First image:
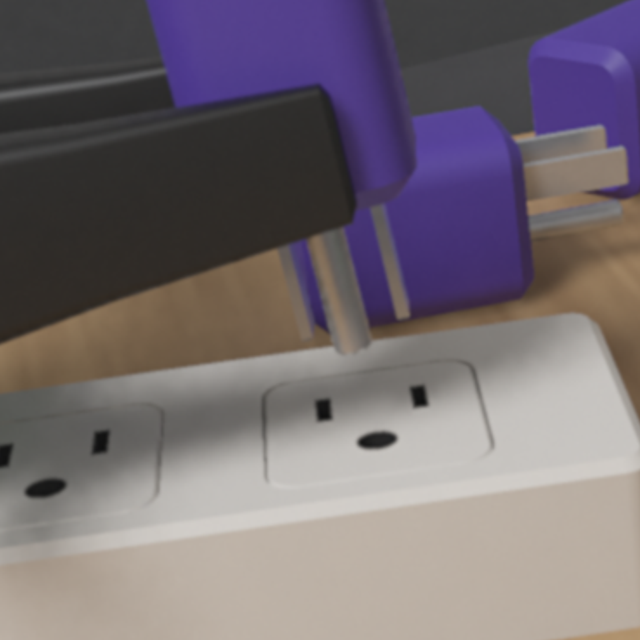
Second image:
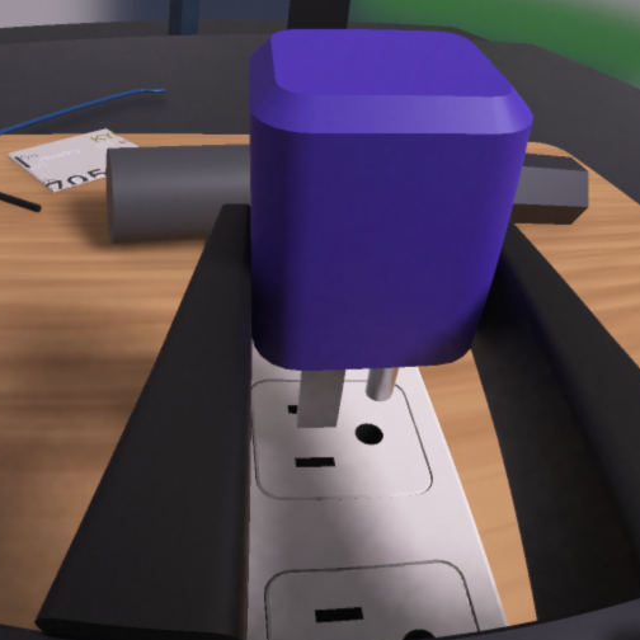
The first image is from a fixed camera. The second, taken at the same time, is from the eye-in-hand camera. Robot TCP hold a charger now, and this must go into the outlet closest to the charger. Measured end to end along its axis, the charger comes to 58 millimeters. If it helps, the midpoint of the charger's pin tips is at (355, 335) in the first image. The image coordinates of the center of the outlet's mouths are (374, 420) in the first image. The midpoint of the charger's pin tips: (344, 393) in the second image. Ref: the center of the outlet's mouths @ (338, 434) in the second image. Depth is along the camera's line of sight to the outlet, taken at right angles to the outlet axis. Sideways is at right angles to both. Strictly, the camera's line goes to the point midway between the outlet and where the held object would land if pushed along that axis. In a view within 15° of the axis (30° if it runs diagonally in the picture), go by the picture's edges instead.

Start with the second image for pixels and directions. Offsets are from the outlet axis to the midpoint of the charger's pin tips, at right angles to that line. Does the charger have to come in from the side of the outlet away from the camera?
No
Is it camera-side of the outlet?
Yes.
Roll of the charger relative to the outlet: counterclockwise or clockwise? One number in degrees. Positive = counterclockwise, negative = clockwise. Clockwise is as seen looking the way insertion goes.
-3
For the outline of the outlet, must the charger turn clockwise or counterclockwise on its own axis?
Counterclockwise
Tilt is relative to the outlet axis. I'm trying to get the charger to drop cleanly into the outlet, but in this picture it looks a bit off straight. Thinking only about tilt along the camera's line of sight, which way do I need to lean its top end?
Away from the camera
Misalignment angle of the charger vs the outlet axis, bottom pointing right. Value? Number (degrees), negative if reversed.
+4
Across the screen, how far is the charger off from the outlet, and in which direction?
1 mm to the left
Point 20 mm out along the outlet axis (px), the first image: (354, 278)
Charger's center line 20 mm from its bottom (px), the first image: (317, 186)
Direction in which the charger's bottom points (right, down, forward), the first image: [0.21, 0.92, 0.33]
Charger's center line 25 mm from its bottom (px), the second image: (361, 282)
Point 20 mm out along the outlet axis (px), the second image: (362, 353)
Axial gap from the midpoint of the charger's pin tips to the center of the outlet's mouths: 1.2 cm
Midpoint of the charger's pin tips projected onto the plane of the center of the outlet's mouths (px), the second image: (330, 438)
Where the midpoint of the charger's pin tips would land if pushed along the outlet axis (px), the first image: (367, 416)
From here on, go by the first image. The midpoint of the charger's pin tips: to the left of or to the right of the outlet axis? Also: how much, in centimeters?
0.1 cm left
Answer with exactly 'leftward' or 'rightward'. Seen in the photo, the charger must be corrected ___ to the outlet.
rightward
